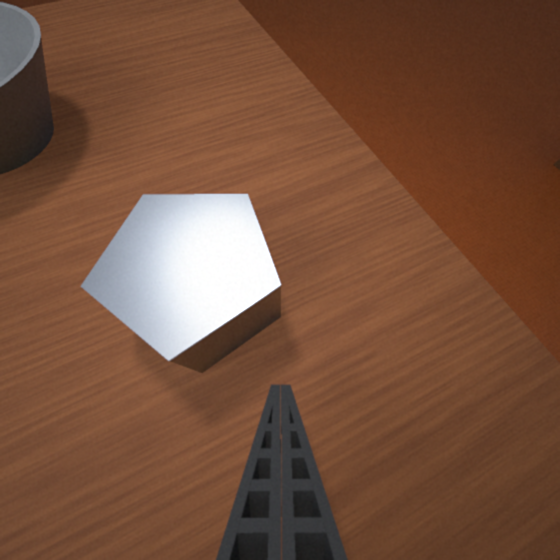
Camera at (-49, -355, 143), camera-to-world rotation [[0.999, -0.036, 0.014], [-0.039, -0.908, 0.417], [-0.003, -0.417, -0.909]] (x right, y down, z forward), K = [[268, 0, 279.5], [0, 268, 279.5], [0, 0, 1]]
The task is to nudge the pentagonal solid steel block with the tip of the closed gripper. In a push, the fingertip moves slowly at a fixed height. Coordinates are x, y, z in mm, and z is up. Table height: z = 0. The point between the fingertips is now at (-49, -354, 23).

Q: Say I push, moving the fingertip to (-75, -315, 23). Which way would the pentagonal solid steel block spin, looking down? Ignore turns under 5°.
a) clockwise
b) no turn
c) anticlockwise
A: b

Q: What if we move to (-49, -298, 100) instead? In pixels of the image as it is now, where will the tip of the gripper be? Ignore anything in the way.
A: (271, 134)

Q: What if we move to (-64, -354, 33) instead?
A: (240, 400)
